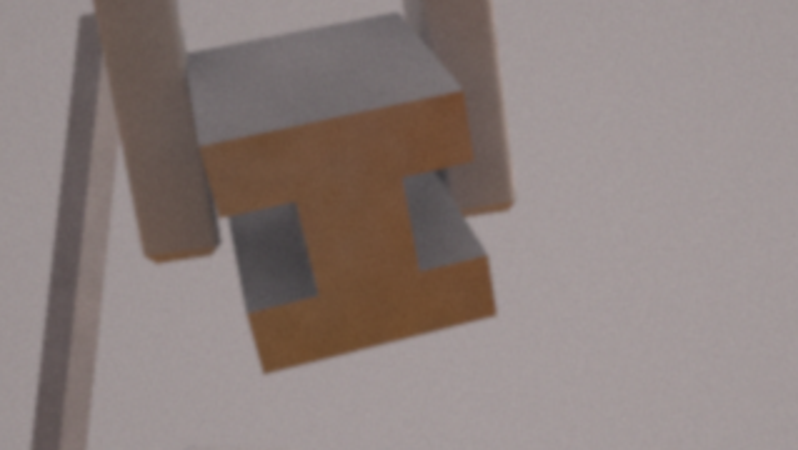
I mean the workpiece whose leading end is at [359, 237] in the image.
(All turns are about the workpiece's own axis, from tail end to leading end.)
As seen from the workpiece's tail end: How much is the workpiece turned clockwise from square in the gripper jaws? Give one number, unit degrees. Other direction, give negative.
4.8

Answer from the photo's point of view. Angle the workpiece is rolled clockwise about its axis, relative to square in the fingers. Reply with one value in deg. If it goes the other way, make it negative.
-4.8

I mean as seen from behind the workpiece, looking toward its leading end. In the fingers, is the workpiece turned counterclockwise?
No

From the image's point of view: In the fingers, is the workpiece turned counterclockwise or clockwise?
Counterclockwise
